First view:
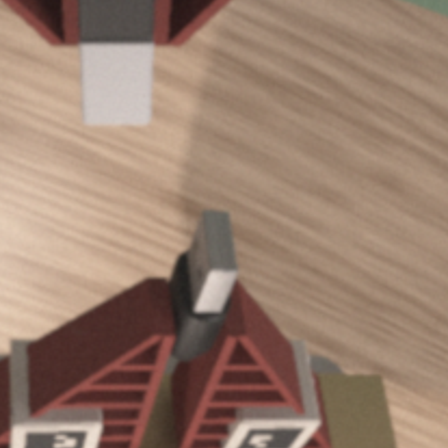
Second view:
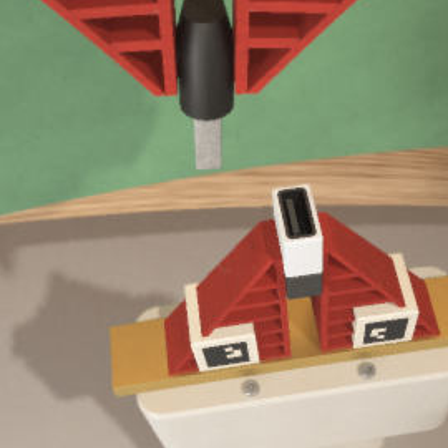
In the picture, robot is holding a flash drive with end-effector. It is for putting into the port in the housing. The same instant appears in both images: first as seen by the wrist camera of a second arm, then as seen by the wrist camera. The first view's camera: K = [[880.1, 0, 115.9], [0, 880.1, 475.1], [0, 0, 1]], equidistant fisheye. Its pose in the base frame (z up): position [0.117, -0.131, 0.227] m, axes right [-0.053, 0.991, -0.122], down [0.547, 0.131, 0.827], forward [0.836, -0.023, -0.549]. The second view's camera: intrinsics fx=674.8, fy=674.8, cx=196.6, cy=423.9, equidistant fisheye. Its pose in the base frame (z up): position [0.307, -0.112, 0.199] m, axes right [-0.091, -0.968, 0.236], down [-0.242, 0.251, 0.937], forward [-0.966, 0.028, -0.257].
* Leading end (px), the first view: (220, 239)
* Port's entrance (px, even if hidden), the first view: (116, 87)
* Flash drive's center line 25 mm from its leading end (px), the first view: (187, 322)
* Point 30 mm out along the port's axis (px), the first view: (116, 234)
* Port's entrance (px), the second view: (296, 212)
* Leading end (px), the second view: (207, 148)
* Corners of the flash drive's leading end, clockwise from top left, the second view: (194, 129), (218, 128), (221, 169), (196, 170)
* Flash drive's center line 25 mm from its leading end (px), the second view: (204, 33)
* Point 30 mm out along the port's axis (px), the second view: (290, 113)
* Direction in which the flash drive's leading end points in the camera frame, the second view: [0.03, 0.44, 0.90]
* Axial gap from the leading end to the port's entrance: 27.4 mm
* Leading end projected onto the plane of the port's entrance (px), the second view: (225, 235)
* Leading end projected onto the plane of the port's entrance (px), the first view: (239, 104)
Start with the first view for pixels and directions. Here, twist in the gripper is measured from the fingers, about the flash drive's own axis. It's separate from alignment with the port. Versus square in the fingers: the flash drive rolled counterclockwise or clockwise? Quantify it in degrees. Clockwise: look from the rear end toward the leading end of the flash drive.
Counterclockwise, 1°
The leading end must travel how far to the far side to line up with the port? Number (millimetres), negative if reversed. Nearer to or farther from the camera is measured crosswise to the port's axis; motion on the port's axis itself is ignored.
1.7
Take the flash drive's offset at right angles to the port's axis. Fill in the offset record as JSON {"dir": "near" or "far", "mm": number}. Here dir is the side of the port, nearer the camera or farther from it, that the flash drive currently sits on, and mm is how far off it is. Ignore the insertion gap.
{"dir": "near", "mm": 1.7}
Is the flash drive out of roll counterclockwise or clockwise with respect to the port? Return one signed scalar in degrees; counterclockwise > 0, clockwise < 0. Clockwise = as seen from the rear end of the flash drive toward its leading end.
-4
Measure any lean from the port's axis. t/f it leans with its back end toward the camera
false
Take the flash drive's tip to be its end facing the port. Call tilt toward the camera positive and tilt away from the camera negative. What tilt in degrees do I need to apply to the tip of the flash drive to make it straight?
-4°
